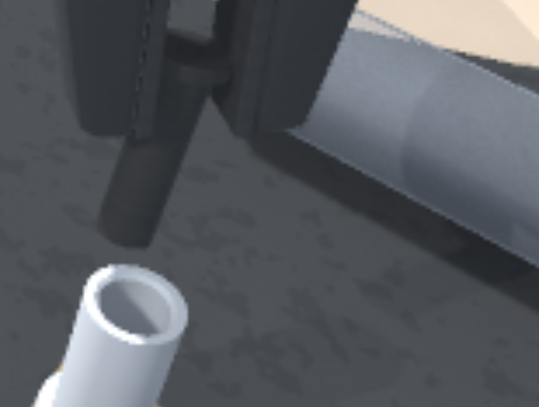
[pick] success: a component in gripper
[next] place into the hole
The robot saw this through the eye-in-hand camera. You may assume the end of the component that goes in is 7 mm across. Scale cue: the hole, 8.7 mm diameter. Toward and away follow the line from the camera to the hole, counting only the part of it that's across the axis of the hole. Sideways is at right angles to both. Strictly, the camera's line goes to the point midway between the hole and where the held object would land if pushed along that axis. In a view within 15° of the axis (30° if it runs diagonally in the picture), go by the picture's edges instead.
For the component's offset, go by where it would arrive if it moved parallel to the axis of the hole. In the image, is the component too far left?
Yes
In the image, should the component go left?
No
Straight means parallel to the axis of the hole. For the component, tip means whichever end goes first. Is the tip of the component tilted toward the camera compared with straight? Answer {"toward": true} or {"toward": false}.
{"toward": true}
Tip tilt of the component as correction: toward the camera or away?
As correction, the tip should be tilted 11° away from the camera.
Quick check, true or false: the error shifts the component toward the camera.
False
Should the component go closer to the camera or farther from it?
Closer
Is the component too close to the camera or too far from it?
Too far
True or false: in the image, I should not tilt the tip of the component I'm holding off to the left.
True
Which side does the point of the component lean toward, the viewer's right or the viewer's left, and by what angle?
The viewer's left, 2°
